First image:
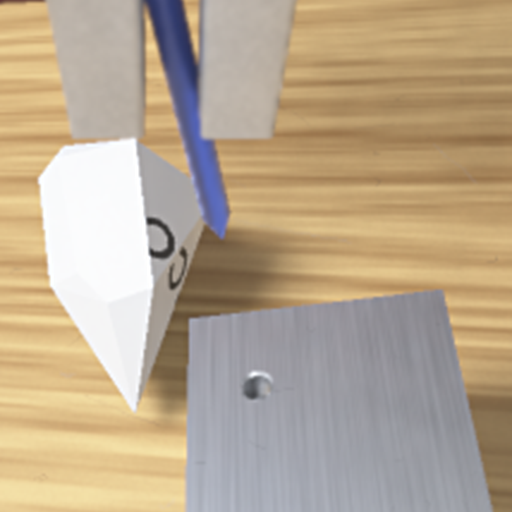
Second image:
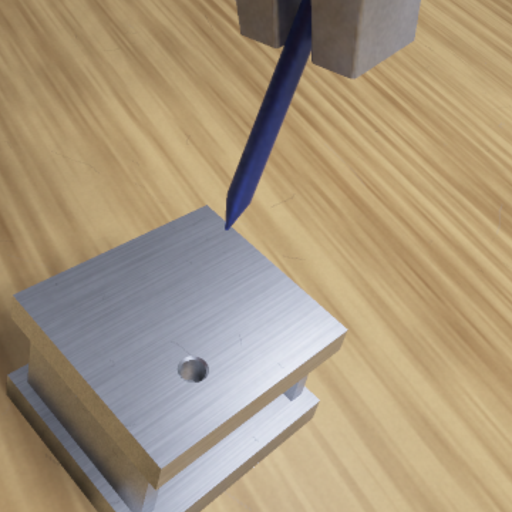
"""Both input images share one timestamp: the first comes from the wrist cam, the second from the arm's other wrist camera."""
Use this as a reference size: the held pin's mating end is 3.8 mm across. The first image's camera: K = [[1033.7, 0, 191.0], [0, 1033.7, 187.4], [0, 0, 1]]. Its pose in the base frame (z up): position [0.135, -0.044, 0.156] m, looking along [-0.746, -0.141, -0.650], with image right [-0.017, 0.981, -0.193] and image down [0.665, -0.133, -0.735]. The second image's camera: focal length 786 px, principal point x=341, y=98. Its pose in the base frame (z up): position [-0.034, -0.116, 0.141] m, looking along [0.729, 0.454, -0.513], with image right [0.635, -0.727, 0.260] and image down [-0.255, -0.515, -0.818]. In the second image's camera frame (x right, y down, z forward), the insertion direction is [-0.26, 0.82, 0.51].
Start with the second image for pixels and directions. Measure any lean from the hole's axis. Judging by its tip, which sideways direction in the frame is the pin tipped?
Left
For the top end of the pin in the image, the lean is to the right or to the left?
right
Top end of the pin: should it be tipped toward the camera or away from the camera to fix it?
toward
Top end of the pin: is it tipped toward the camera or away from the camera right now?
away
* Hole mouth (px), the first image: x=256, y=385
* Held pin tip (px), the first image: x=221, y=236
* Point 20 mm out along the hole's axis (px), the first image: x=235, y=299
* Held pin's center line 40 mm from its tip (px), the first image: x=171, y=29
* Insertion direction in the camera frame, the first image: [0.19, 0.73, 0.65]
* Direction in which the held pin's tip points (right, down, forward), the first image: [0.15, 0.57, 0.81]
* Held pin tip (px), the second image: x=226, y=229
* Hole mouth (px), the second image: x=193, y=369
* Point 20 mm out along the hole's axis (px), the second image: x=213, y=288
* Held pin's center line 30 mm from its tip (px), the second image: x=296, y=50
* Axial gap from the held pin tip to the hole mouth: 33 mm
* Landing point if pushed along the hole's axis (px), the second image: x=191, y=368
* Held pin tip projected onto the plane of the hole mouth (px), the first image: x=258, y=384
